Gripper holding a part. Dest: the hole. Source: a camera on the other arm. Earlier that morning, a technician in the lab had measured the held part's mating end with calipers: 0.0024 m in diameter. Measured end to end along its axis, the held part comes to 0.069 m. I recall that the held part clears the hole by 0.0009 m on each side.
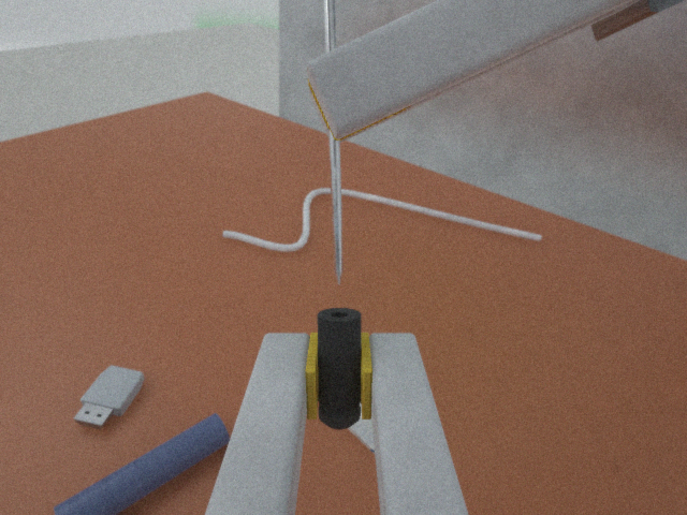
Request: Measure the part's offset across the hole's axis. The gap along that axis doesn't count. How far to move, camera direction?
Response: 6 mm away from the camera.
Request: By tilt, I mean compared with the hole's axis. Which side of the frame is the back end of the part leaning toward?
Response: Left
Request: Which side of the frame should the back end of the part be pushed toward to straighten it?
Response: Right
